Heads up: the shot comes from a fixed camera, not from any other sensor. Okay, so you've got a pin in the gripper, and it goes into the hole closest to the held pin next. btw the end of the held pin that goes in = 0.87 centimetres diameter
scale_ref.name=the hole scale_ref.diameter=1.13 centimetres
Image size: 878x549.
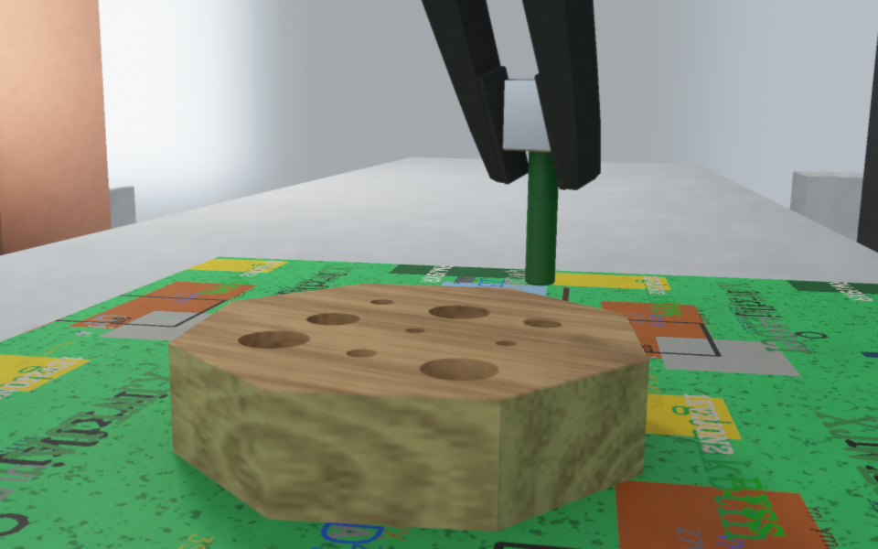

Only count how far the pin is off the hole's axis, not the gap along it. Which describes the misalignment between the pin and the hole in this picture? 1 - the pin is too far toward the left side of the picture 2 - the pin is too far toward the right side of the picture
1

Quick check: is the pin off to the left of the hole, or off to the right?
It's off to the left.

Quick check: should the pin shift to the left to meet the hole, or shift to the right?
It should shift to the right.
